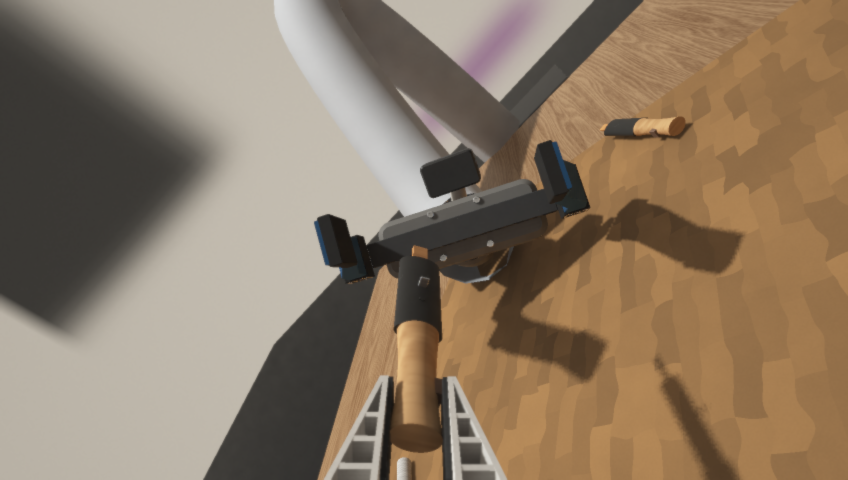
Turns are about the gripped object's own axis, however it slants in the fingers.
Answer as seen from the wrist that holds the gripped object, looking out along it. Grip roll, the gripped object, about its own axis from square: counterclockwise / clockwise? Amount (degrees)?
clockwise, 16 degrees

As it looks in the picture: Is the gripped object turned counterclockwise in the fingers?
no

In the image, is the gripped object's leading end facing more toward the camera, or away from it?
away

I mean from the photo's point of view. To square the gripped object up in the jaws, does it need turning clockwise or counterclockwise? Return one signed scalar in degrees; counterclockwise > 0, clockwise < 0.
16

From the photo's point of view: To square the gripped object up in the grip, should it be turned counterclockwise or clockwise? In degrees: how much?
counterclockwise, 16 degrees
